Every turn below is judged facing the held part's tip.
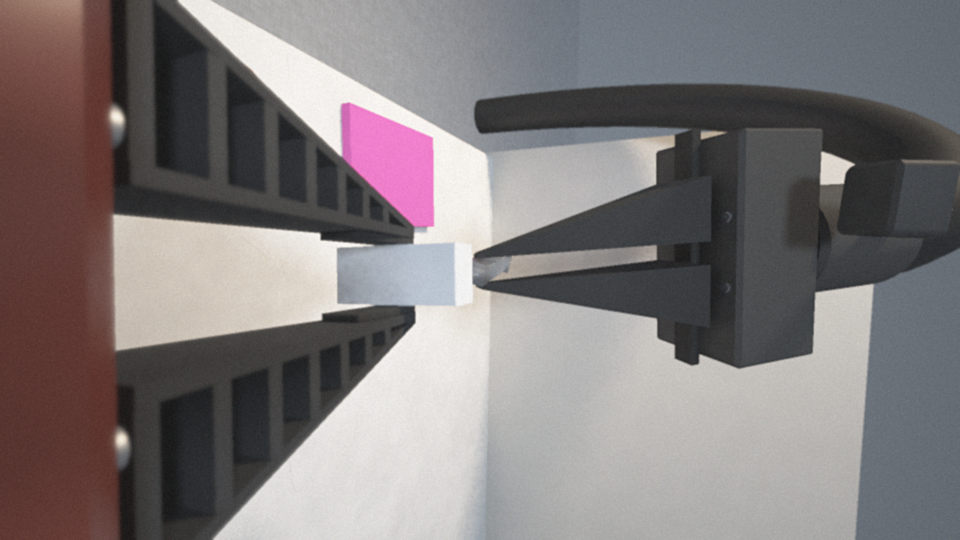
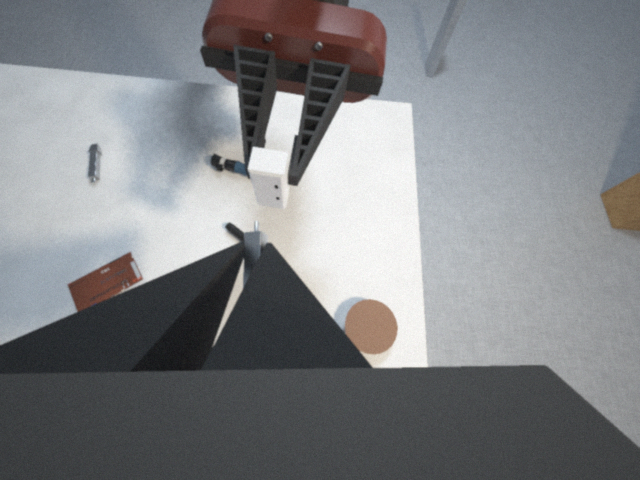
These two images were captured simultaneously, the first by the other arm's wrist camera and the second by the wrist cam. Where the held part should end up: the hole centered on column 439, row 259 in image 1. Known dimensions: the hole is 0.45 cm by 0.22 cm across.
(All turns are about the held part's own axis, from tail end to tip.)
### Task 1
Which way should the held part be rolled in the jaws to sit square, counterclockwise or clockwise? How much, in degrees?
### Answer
Counterclockwise, 17.6°

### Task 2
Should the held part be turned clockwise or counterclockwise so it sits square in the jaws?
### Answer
Counterclockwise
